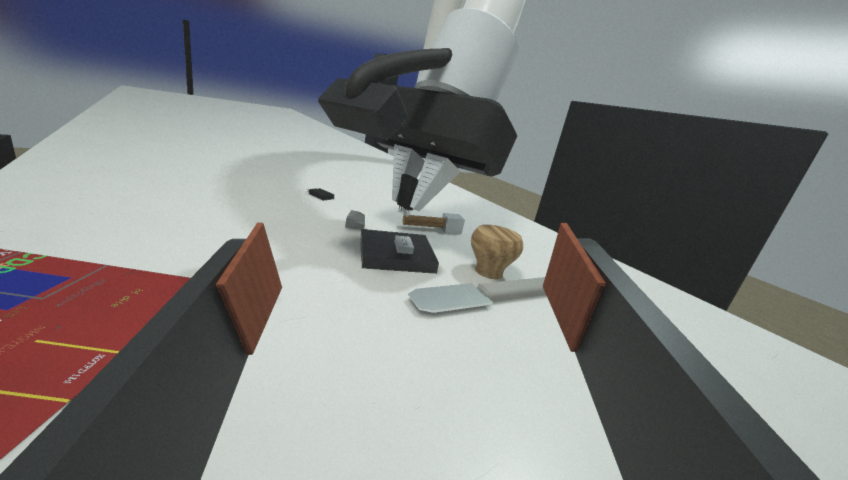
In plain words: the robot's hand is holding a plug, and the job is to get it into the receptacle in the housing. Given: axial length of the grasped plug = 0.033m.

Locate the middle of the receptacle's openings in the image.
[404, 241]

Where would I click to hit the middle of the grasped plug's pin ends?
[404, 214]

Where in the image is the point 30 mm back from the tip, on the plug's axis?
[409, 180]

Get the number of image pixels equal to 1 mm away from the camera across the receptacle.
0.5

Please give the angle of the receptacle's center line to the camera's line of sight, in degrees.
67.9°

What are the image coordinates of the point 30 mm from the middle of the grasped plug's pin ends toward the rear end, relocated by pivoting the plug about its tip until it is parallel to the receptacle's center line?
[409, 180]

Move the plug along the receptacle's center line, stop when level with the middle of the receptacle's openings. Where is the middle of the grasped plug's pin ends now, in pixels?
[401, 232]

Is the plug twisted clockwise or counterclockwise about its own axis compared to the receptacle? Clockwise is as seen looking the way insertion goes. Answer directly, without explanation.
counterclockwise

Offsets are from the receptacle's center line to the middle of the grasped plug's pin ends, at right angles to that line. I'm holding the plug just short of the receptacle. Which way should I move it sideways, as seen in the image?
Right.

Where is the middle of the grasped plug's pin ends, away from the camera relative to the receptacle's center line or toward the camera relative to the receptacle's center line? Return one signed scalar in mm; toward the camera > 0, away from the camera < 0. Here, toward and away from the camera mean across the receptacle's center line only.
-20

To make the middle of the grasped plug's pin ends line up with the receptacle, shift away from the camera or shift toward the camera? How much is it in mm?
toward, 20 mm

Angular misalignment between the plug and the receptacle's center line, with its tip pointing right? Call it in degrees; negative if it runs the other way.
0.0

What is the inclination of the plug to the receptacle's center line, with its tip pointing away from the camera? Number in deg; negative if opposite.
0.0

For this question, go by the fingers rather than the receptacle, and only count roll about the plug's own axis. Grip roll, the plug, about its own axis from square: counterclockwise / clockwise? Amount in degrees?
Hard to tell from this view: probably between 36.0° clockwise and 6.0° clockwise. I'd look again from closer, or from another side.

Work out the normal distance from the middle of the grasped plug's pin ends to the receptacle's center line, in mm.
21 mm
